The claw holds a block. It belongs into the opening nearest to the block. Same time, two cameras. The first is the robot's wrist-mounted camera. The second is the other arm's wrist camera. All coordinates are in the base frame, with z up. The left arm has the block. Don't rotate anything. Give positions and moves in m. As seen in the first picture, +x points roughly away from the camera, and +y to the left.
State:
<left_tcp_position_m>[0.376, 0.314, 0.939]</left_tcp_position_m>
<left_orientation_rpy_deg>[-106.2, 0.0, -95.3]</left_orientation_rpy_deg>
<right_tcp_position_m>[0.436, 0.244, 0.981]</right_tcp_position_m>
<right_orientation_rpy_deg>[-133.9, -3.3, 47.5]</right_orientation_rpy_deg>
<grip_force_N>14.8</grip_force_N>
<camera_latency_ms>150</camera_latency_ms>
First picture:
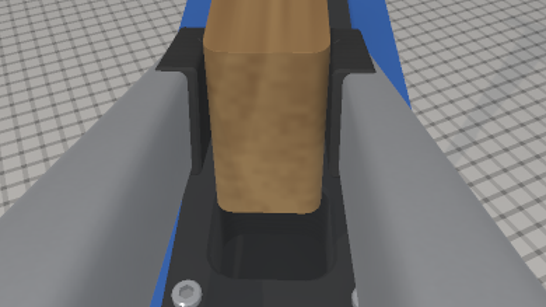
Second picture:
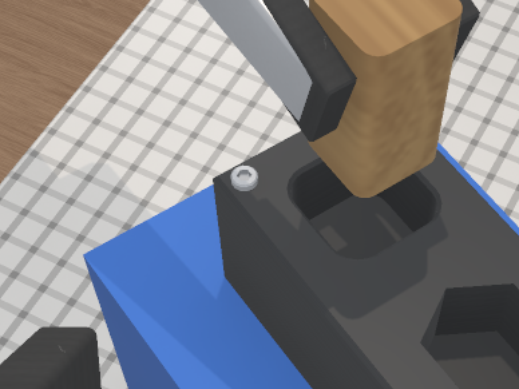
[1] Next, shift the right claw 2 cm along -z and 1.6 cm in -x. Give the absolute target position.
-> [0.420, 0.244, 0.961]
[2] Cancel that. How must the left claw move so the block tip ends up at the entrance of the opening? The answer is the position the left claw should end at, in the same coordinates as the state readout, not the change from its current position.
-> [0.376, 0.314, 0.921]
